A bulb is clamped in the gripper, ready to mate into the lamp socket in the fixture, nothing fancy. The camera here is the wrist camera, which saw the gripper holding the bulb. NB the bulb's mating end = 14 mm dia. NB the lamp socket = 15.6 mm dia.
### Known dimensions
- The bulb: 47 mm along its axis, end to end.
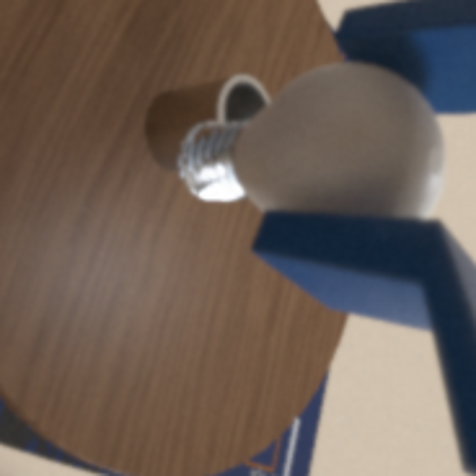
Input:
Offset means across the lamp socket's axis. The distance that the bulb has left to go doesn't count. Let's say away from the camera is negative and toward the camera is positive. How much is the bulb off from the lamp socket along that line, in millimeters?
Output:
+16.0 mm
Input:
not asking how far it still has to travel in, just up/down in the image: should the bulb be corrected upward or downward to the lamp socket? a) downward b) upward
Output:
b
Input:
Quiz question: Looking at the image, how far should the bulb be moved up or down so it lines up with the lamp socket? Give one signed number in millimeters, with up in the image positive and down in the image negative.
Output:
+6.5 mm
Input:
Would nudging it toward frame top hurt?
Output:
No
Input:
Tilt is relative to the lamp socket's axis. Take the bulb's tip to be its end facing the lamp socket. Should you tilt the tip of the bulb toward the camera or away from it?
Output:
toward
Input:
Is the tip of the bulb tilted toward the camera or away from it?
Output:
away
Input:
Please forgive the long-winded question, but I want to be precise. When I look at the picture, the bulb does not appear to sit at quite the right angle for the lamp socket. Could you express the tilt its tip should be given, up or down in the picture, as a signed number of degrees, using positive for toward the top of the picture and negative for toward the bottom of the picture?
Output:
-5.3°
